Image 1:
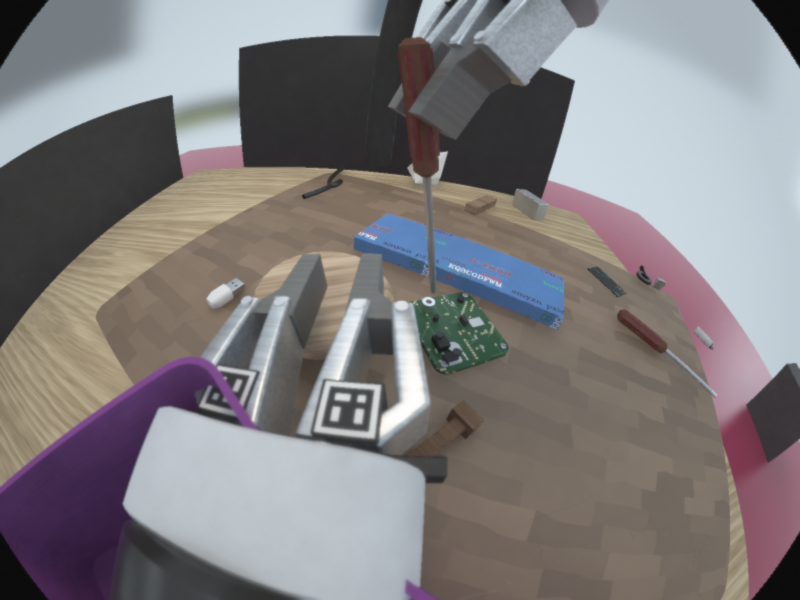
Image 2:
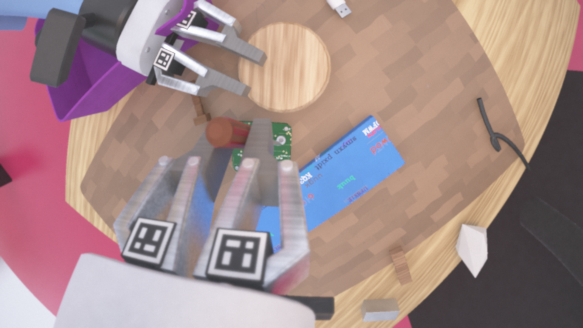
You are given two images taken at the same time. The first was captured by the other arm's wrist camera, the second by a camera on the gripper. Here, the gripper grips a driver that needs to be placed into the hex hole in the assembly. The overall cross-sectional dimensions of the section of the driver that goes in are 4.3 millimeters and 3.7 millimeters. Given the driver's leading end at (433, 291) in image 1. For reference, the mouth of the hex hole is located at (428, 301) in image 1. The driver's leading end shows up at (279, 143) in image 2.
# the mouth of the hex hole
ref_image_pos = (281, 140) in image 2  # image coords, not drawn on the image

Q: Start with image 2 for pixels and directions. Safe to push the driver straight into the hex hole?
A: Not yet. Swing the driver's rear end 3° right and 15° down in the image, pivoting on its leading end. Shift the driver 1.6 mm up in the image. Then guide it straight in.

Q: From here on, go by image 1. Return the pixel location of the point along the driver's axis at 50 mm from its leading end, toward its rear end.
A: (430, 231)

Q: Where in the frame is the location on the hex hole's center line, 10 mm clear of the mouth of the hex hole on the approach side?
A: (431, 290)

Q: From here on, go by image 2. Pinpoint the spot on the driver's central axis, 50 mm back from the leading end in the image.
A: (268, 141)

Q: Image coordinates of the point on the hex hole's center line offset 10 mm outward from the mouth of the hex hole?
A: (279, 142)

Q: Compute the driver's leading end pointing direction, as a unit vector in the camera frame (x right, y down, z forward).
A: [0.12, -0.03, 0.99]

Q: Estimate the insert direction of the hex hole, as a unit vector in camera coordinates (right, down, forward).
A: [0.07, -0.29, 0.95]

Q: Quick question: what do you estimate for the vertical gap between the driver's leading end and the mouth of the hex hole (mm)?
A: 8.8 mm

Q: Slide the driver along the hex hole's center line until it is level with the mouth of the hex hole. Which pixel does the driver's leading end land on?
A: (280, 141)

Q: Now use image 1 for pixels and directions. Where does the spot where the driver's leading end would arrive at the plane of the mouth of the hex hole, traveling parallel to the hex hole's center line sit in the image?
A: (430, 301)

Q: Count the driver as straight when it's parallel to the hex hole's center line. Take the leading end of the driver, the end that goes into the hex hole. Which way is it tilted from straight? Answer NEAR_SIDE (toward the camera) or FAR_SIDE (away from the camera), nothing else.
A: FAR_SIDE

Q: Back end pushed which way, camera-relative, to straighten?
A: Away from the camera.
